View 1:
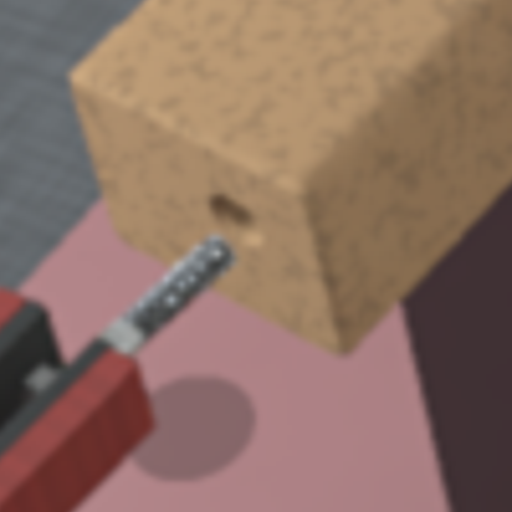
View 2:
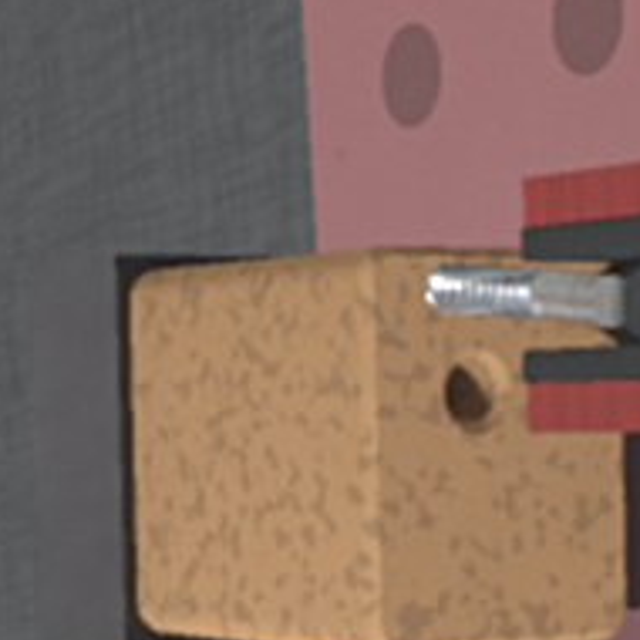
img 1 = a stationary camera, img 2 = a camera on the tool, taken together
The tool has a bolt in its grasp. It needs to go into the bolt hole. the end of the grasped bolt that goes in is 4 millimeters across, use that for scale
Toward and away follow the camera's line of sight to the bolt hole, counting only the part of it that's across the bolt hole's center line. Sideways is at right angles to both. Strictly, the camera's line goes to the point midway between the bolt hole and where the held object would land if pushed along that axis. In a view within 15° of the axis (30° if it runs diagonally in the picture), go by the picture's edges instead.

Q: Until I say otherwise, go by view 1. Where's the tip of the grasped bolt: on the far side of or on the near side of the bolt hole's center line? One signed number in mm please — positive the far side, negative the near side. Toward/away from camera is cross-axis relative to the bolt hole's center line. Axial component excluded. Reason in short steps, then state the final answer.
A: View 1: leading end at (224, 248), bolt hole at (236, 220)
View 2: leading end at (445, 286), bolt hole at (477, 391)
Let g be the gap along the axis, d the offset away from view 1's camera, and s the offset to the right in view 1
s ≈ 1.2 mm
In view 1 it looks 2.8 mm out along the axis: 0.91 g + 0.41 d = 2.8
In view 2 it looks -8.4 mm across the axis (down is positive): 0.59 d - 0.8 s = -8.4
Solving: g = 8.8 mm, d = -12.6 mm
=> -12.6
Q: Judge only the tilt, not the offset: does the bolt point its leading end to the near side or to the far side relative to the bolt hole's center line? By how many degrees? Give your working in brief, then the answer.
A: Leading end at (224, 248)
10 mm back along its center line: (152, 313)
If it were straight, that would be at (158, 316)
The difference has a component of 3.0 px to the far side
At about 4.0 px/mm, that's 3.0 / 4.0 = 0.8 mm
Its back end leans asin(0.8 / 10) = 5° that way, so its leading end points to the near side
=> 5° to the near side
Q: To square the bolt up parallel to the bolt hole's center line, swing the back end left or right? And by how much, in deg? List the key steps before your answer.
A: Leading end at (224, 248)
10 mm back along its center line: (152, 313)
If it were straight, that would be at (158, 316)
The difference has a component of 6.3 px left
At about 10.07 px/mm, that's 6.3 / 10.07 = 0.6 mm
Its back end leans asin(0.6 / 10) = 3° that way, so its leading end points right
=> 3° right
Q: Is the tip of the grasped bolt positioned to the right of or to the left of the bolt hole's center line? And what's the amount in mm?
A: 1.2 mm right
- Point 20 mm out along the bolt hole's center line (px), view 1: (107, 350)
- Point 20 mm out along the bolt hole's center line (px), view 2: (628, 387)
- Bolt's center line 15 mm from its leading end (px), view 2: (565, 296)
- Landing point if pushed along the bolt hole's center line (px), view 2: (383, 292)
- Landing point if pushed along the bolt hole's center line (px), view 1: (280, 191)
